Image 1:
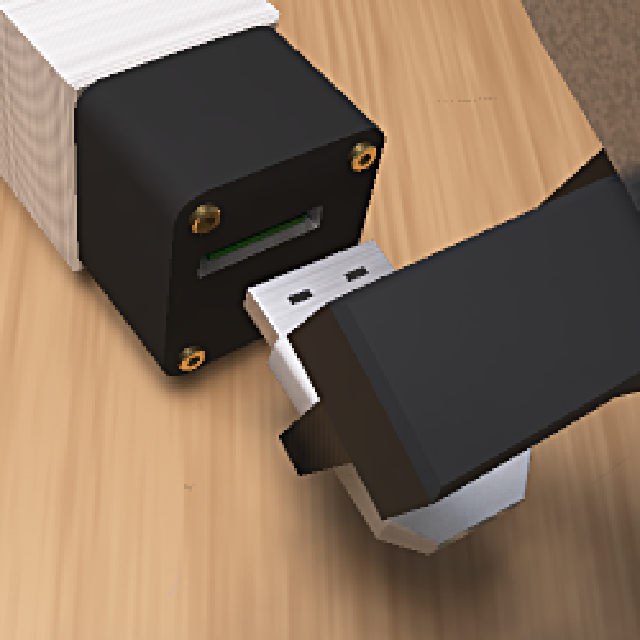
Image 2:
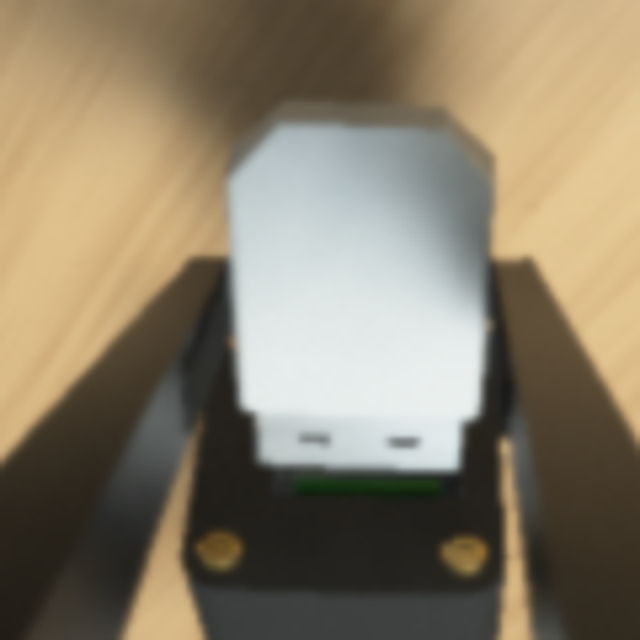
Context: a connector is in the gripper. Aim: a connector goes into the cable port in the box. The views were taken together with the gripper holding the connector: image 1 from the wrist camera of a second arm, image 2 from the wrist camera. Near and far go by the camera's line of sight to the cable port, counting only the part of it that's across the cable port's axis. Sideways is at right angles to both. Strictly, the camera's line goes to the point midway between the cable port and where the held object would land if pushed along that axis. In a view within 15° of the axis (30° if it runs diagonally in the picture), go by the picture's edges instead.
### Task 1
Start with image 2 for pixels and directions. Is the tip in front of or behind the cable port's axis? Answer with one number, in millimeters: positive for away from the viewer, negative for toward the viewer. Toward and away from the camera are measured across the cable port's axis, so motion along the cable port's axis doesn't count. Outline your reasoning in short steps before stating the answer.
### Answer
Image 2: tip at (359, 453), cable port at (367, 480)
Image 1: tip at (309, 270), cable port at (261, 240)
Let g be the gap along the axis, d the offset away from image 2's camera, and s the offset to the right in image 2
s ≈ -0.8 mm
In image 2 it looks 3.4 mm out along the axis: 0.58 g + 0.82 d = 3.4
In image 1 it looks 8.6 mm out along the axis: 0.86 g + 0.46 d - 0.23 s = 8.6
Solving: g = 12.2 mm, d = -4.5 mm
Answer: -4.5
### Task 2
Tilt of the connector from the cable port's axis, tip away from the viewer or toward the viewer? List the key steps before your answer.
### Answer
Tip at (359, 453)
30 mm back along its center line: (360, 265)
If it were straight, that would be at (348, 289)
The difference has a component of 25.9 px away from the viewer
At about 6.45 px/mm, that's 25.9 / 6.45 = 4.0 mm
Its rear end leans asin(4.0 / 30) = 8° that way, so its tip points toward the viewer
Answer: toward
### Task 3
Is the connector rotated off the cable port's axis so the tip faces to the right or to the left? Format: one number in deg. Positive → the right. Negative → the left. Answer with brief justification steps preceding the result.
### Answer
Tip at (359, 453)
30 mm back along its center line: (360, 265)
If it were straight, that would be at (348, 289)
The difference has a component of 13.5 px to the right
At about 9.17 px/mm, that's 13.5 / 9.17 = 1.5 mm
Its rear end leans asin(1.5 / 30) = 3° that way, so its tip points to the left
Answer: -3
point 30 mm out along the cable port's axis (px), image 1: (368, 365)
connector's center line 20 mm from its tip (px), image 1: (376, 369)
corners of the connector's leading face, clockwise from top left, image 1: (247, 288), (373, 238), (366, 255), (241, 305)
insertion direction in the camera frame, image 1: [-0.51, -0.76, 0.40]
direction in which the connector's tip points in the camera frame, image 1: [-0.47, -0.84, 0.28]
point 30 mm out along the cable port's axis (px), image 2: (358, 334)
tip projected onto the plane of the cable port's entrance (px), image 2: (363, 506)
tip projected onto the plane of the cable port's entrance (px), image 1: (266, 222)
